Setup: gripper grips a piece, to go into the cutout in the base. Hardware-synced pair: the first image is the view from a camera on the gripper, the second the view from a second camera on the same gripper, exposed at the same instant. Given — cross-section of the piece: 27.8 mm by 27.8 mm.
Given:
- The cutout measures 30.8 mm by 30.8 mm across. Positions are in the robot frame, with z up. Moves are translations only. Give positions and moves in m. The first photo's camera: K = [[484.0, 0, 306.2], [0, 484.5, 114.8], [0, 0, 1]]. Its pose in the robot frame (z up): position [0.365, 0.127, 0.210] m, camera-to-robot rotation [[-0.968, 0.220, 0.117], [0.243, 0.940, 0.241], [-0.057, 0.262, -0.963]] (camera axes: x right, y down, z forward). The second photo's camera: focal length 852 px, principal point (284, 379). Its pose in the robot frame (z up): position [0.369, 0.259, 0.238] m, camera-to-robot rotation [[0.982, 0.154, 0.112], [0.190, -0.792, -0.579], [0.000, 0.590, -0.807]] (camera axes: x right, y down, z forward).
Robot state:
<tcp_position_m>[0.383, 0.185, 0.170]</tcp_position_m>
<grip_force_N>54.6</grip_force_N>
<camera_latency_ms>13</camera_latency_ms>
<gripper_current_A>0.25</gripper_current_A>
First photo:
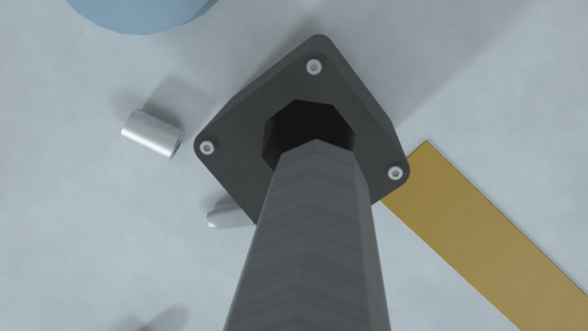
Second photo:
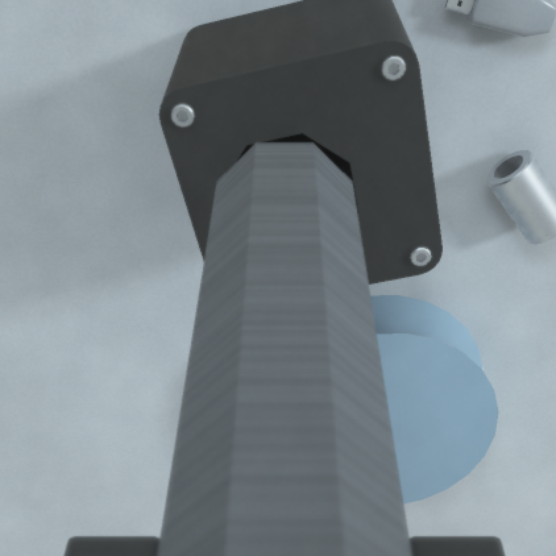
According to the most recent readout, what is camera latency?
13 ms
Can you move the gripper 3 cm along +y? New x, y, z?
[0.383, 0.215, 0.170]
